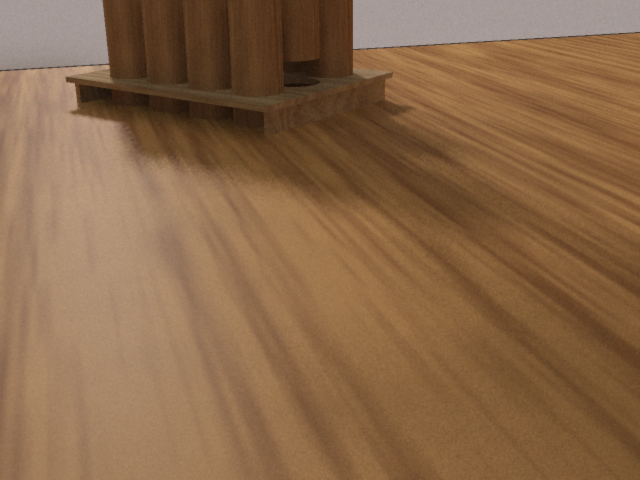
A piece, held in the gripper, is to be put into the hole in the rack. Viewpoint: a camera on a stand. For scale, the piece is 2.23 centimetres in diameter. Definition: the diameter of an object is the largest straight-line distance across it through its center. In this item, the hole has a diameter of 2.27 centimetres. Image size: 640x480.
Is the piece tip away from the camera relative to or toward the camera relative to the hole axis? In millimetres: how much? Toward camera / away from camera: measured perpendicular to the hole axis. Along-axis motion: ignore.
Can't tell exactly from this view: probably between 6.0 mm toward and 5.0 mm away. I'd look again from closer, or from another side.
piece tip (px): (295, 57)
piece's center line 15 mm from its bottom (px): (294, 23)
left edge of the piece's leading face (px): (270, 58)
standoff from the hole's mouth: 11.1 mm
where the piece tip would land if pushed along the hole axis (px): (295, 82)
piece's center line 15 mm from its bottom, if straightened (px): (294, 23)
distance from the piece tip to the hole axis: 0.0 mm
